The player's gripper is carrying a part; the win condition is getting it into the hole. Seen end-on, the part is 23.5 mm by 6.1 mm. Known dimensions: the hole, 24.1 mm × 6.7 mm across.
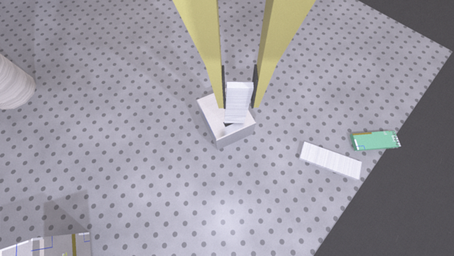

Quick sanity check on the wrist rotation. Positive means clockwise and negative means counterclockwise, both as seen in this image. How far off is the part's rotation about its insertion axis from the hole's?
25°
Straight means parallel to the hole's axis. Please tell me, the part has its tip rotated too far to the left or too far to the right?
Too far to the left.
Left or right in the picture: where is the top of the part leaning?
Right
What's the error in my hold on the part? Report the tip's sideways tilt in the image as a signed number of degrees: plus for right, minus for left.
-2°
